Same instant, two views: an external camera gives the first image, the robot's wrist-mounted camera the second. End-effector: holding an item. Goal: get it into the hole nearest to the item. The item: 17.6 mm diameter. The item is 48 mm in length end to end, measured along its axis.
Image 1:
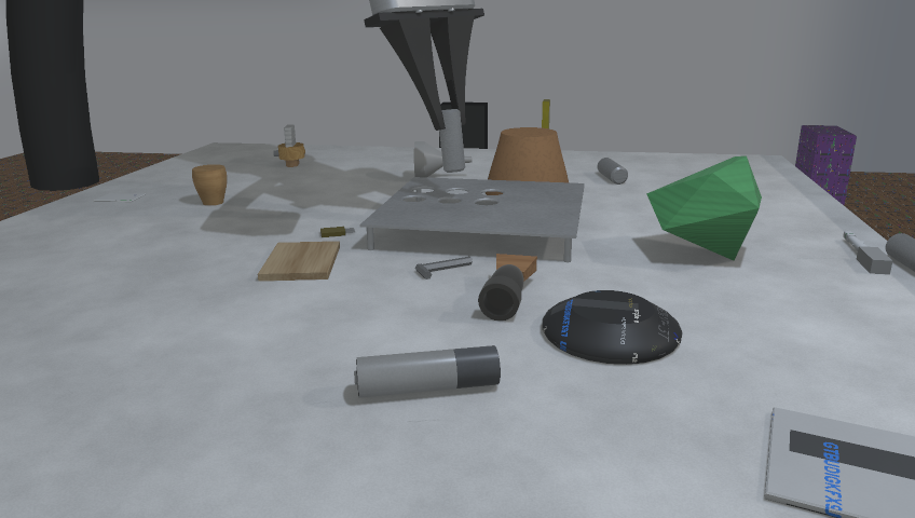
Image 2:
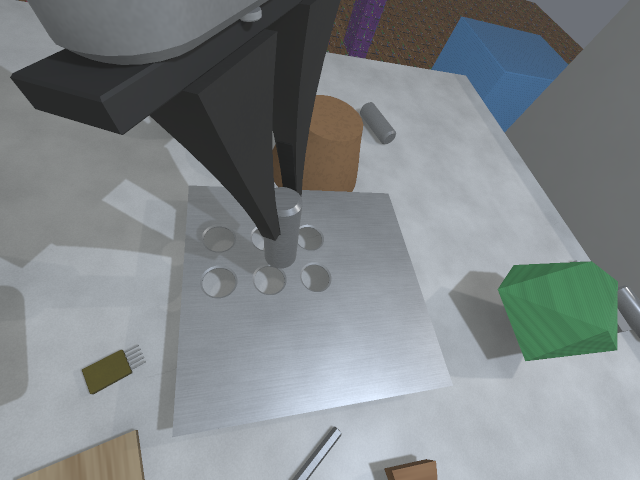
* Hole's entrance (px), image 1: (449, 200)
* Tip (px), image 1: (454, 171)
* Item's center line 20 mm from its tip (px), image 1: (452, 146)
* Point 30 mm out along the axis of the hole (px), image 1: (449, 163)
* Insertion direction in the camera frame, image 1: [0.01, 0.94, 0.34]
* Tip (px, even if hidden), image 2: (280, 256)
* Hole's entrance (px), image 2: (269, 279)
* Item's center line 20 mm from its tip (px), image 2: (281, 236)
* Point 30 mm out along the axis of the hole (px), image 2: (276, 256)
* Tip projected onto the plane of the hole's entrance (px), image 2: (275, 273)
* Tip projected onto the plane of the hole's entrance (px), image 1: (455, 199)
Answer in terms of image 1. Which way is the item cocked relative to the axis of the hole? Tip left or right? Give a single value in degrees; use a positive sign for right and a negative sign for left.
5
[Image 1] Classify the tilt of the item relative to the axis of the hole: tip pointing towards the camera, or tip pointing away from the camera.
Towards
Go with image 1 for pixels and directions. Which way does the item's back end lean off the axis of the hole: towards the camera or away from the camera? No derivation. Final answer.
Away
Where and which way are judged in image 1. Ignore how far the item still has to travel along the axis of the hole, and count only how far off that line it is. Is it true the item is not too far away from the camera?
No
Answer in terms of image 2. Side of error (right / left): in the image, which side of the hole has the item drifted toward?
Right
